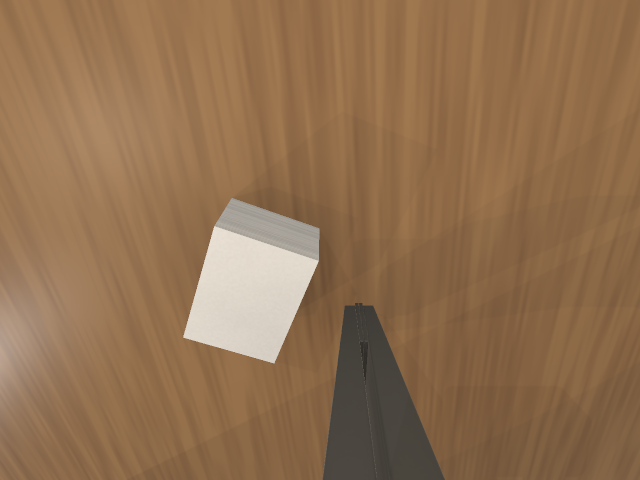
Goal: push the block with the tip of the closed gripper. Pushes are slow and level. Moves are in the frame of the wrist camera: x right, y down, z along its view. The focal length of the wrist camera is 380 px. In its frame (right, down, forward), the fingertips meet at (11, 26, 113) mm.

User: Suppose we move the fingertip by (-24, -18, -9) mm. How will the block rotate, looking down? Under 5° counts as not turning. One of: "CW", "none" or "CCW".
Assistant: CCW

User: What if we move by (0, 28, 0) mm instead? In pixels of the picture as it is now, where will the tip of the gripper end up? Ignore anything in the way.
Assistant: (357, 420)
